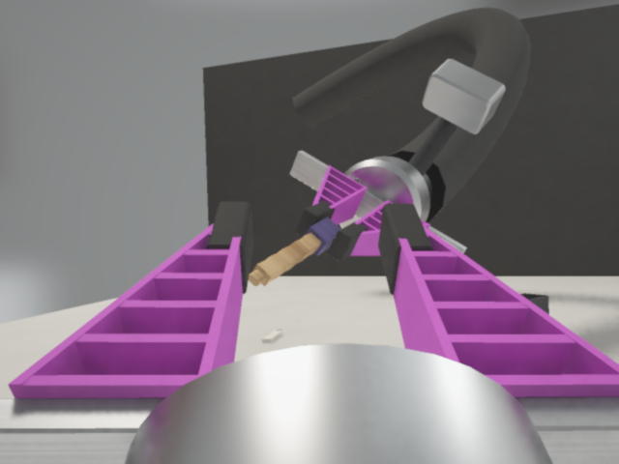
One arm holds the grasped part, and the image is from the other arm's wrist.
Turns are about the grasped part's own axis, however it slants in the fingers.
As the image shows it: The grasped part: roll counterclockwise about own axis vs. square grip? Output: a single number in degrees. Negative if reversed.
-10.8
